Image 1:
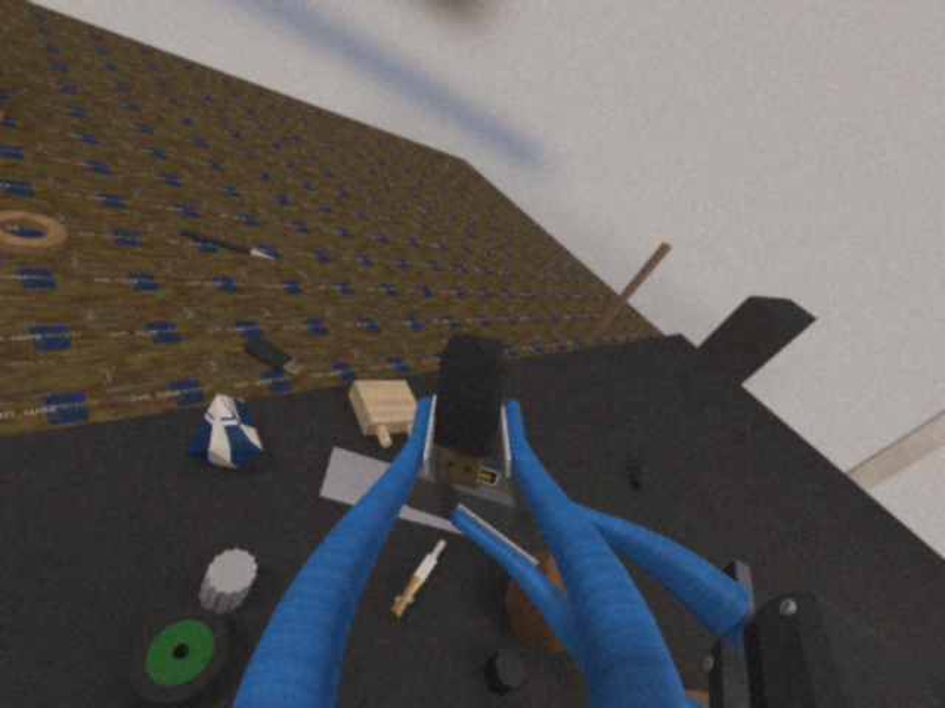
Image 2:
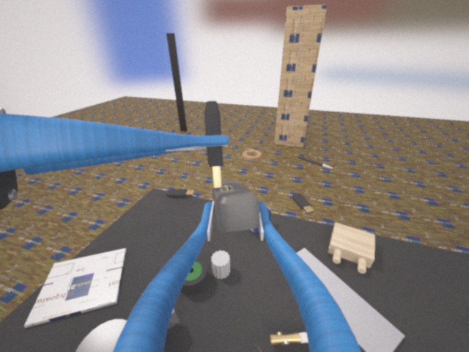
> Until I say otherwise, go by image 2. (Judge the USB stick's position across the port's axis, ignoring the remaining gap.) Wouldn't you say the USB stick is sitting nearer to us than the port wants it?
No
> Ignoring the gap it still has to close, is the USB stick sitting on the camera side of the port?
No
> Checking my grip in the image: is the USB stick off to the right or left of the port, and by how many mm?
Left, 5 mm
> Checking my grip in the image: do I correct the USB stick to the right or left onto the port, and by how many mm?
Right, 5 mm
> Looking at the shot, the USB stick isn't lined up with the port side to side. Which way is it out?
Left
